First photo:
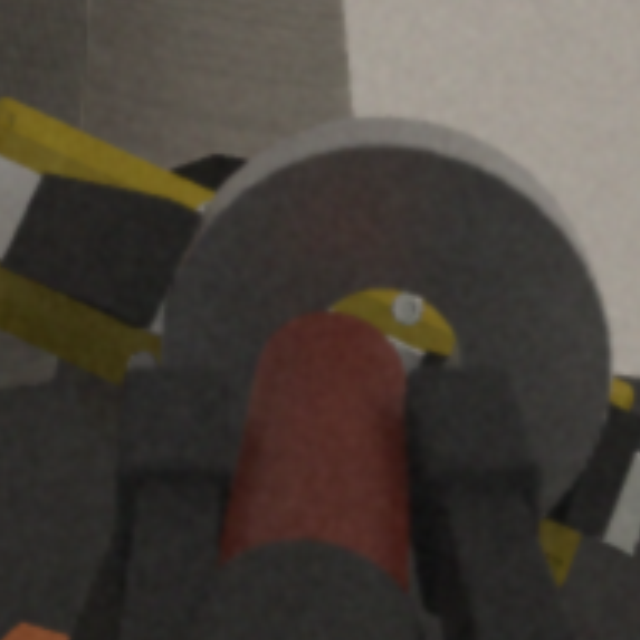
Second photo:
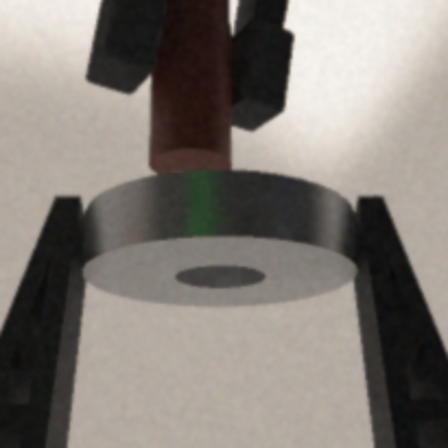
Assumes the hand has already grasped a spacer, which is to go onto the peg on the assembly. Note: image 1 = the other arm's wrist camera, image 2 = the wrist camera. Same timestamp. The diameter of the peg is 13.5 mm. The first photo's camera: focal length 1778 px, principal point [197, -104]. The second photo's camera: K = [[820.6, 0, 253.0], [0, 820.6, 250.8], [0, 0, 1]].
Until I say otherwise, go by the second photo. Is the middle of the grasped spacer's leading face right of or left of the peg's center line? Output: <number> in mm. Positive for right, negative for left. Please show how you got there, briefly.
Leading end at [220, 218], peg at [190, 165]
Gap along the axis ≈ 8.8 mm
Pushed straight on, it lands at [220, 167]
Its miss has a component of 29.5 px right
Scale that way ≈ 6.18 px/mm
Offset = 29.5 / 6.18 = 4.8 mm
So: +4.8
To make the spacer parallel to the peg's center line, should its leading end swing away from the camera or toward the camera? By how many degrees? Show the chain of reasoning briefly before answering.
If it were straight, the spacer would be seen about 71° from end-on
It's seen about 71° from end-on
Its rear end leans 71 - 71 = 0°
So: 0°
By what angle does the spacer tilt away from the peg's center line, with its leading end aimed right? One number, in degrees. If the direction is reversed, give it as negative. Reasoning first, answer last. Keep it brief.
Leading end at [220, 218]
10 mm back along its center line: [220, 279]
If it were straight, that would be at [220, 279]
The difference has a component of 0.0 px left
At about 6.41 px/mm, that's 0.0 / 6.41 = 0.0 mm
Its rear end leans asin(0.0 / 10) = 0° that way
So: 0
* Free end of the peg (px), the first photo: [330, 383]
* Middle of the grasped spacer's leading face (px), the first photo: [383, 362]
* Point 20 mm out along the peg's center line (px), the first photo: [338, 305]
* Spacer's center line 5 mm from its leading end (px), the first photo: [384, 342]
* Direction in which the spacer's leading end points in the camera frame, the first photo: [-0.11, 0.12, -0.99]
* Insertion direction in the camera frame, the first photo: [-0.11, 0.12, -0.99]
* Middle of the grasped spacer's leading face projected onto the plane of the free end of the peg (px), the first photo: [382, 399]
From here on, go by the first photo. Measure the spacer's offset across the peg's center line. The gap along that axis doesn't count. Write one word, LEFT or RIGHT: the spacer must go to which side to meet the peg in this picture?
LEFT
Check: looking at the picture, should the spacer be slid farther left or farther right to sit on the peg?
Farther left
